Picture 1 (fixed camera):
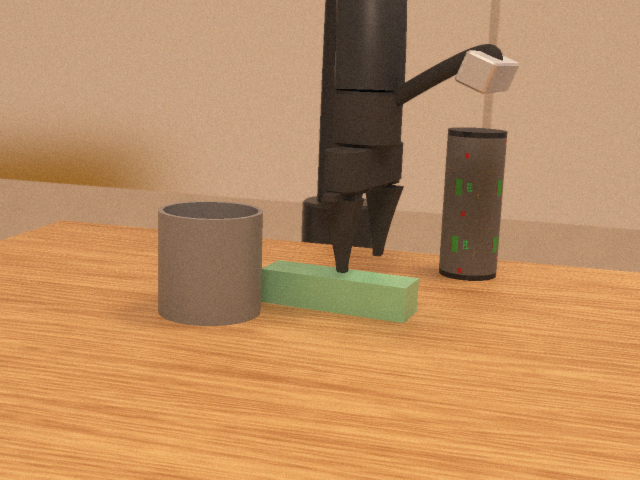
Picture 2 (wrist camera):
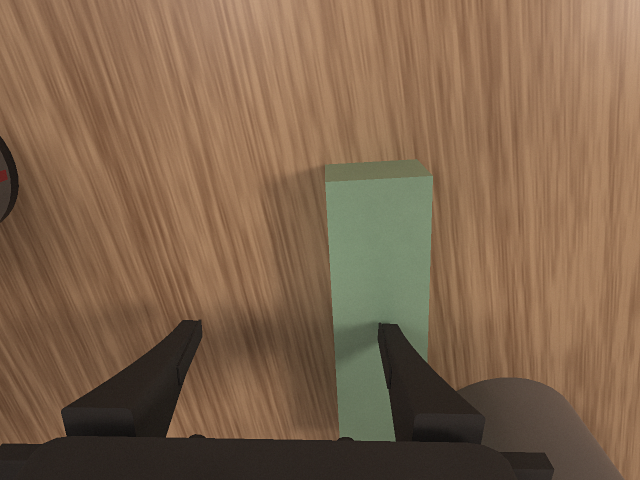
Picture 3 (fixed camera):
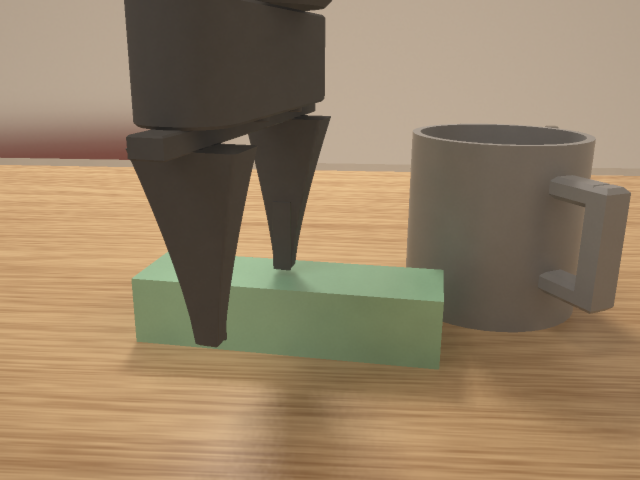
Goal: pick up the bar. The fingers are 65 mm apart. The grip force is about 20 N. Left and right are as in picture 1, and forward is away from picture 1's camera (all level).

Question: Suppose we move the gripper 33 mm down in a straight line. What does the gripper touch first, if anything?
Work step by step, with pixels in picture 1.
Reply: Path of the gripper's tip: [360, 263] to [358, 301]
Height above the table: 29 mm to -4 mm
After 3 mm, a finger hits the bar at [339, 273].
Answer: The bar
